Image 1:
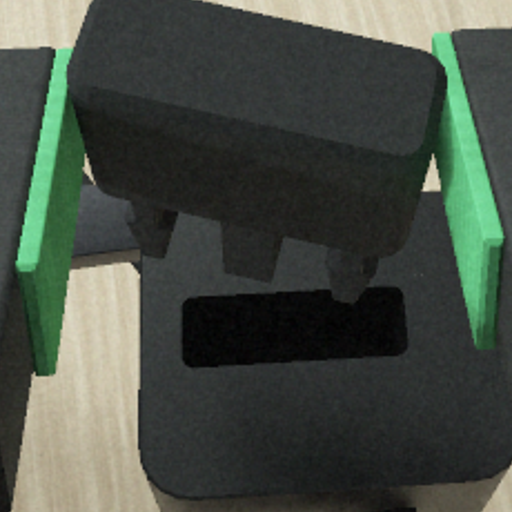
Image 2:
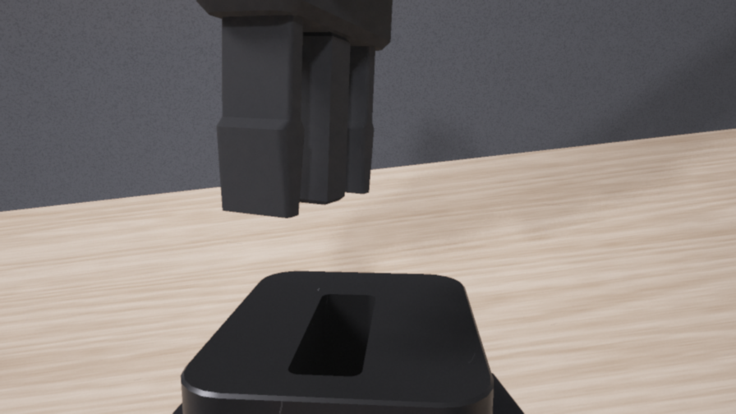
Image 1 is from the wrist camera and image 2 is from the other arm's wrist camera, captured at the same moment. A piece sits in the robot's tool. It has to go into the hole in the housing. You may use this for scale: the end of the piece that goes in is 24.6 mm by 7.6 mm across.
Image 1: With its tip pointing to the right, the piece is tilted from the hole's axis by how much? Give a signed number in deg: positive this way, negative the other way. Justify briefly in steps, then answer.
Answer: Tip at (257, 244)
30 mm back along its center line: (258, 122)
If it were straight, that would be at (250, 110)
The difference has a component of 7.8 px to the right
At about 12.16 px/mm, that's 7.8 / 12.16 = 0.6 mm
Its back end leans asin(0.6 / 30) = 1° that way, so its tip points to the left
Final answer: -1
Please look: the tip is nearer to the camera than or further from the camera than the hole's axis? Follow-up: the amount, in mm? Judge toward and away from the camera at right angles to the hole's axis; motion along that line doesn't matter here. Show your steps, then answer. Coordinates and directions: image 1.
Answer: Image 1: tip at (257, 244), hole at (294, 326)
Image 2: tip at (306, 200), hole at (338, 327)
Let g be the gap along the axis, d the offset away from image 1's camera, and s the offset to the right in image 1
s ≈ -3.8 mm
In image 1 it looks 8.1 mm out along the axis: 0.31 g + 0.95 d + 0.04 s = 8.1
In image 2 it looks 14.5 mm out along the axis: 0.92 g + 0.06 d + 0.39 s = 14.5
Solving: g = 17.2 mm, d = 3.1 mm
Final answer: Further, 3.1 mm
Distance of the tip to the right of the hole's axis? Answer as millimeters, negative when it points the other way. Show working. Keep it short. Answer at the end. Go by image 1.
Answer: Tip at (257, 244), hole at (294, 326)
Gap along the axis ≈ 17.2 mm
Pushed straight in, it lands at (259, 300)
Its miss has a component of 34.0 px to the left
Scale that way ≈ 8.95 px/mm
Offset = 34.0 / 8.95 = 3.8 mm
Final answer: -3.8
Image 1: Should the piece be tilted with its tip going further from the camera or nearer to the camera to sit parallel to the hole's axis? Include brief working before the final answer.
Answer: Tip at (257, 244)
30 mm back along its center line: (258, 122)
If it were straight, that would be at (250, 110)
The difference has a component of 12.6 px nearer to the camera
At about 10.87 px/mm, that's 12.6 / 10.87 = 1.2 mm
Its back end leans asin(1.2 / 30) = 2° that way, so its tip points further from the camera
Final answer: Nearer
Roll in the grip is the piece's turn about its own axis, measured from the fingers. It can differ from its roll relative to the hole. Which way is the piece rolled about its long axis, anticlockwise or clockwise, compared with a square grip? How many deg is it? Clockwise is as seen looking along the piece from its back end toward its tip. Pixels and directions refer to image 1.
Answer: Clockwise, 16°
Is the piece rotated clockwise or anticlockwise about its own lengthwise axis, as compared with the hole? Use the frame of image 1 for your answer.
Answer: Clockwise
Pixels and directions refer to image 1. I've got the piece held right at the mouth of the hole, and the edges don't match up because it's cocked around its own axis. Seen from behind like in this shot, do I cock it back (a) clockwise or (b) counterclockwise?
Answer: b
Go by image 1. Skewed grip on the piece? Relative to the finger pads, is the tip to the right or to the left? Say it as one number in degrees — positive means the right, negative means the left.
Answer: -1
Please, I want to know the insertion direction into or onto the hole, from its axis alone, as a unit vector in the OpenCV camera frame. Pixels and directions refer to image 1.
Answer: [-0.04, 0.52, 0.85]
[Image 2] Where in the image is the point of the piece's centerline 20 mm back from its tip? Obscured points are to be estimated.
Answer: (310, 20)
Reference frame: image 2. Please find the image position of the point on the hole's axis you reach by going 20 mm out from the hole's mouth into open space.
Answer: (337, 172)
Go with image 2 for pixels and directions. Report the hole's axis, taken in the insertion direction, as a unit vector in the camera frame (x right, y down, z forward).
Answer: [0.00, 0.98, 0.18]
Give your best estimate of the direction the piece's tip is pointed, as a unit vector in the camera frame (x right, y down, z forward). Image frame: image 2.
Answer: [-0.04, 0.99, 0.16]
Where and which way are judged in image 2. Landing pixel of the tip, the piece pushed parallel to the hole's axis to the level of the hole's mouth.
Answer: (308, 339)
